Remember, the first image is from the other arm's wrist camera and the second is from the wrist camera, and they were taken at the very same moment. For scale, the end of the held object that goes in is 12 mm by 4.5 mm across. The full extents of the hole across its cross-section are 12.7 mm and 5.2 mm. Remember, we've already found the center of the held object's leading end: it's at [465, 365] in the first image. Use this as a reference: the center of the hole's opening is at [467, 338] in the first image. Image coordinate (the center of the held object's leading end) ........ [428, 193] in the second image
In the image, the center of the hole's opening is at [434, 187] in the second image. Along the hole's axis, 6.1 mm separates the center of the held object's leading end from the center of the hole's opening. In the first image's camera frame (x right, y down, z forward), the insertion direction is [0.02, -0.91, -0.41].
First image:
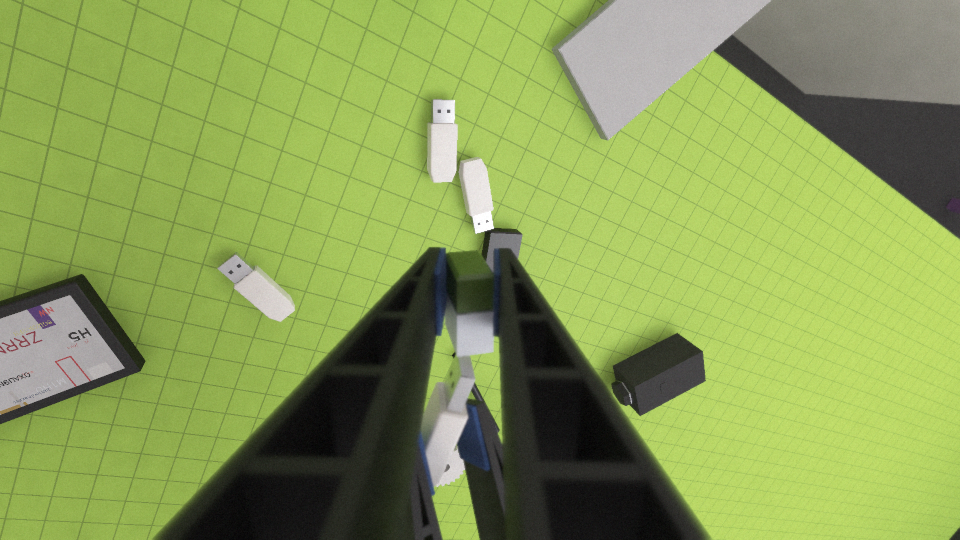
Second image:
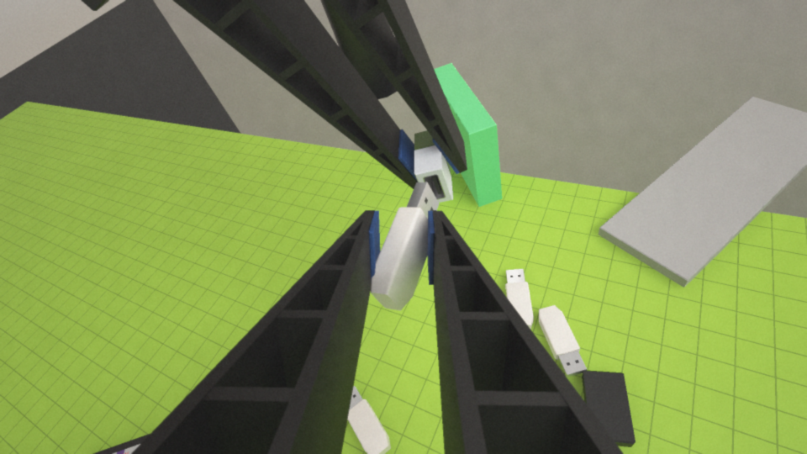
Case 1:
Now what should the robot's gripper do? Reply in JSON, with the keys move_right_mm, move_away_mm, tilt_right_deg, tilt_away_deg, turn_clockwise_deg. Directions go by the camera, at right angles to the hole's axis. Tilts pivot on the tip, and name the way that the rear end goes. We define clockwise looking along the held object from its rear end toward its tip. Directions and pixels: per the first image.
{"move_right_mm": 0.5, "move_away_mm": 4.5, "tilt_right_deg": 19, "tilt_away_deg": 4, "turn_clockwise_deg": 6}
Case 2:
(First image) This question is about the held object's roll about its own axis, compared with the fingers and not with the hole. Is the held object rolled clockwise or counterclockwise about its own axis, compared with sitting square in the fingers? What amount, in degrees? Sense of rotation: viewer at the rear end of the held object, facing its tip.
24 degrees counterclockwise
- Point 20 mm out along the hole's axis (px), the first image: [467, 394]
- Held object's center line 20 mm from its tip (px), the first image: [443, 419]
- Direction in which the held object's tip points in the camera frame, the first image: [0.35, -0.88, -0.33]
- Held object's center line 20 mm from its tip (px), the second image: [410, 238]
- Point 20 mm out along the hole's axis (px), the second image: [436, 229]
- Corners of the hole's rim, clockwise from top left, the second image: [423, 177], [437, 174], [445, 197], [432, 200]
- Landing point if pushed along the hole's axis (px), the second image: [427, 180]
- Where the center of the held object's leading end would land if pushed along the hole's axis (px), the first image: [466, 346]
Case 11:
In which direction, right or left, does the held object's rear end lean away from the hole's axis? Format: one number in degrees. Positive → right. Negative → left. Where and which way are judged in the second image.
-19
